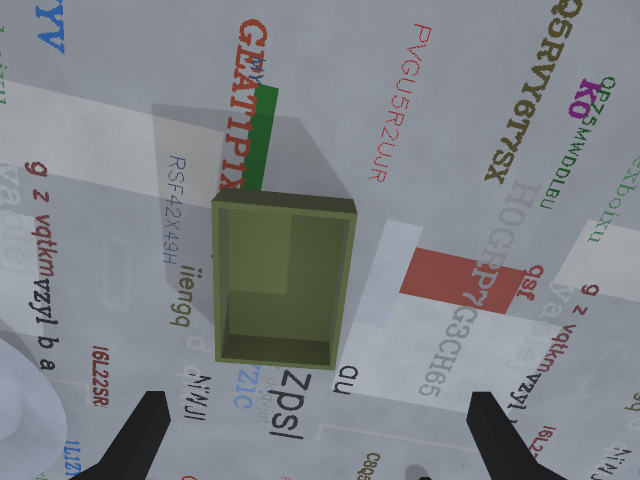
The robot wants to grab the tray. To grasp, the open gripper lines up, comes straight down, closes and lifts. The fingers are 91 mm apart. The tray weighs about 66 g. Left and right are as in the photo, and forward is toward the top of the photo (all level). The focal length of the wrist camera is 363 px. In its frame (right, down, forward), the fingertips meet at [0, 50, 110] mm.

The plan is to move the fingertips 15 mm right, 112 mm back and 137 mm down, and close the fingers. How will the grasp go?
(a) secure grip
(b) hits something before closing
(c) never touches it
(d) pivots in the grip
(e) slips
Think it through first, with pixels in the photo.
Open fingertips: [279, 367] and [397, 367]
Their height above the table: 16 mm
Way in: clear.
Between the pads: nothing. They close 3 mm to the side of it.
Answer: c

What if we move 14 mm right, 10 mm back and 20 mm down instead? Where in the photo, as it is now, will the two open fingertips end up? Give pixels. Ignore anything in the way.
[232, 380] and [482, 381]

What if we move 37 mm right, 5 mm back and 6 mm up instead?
[288, 435] and [600, 435]

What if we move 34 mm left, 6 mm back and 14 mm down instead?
[87, 386] and [352, 386]
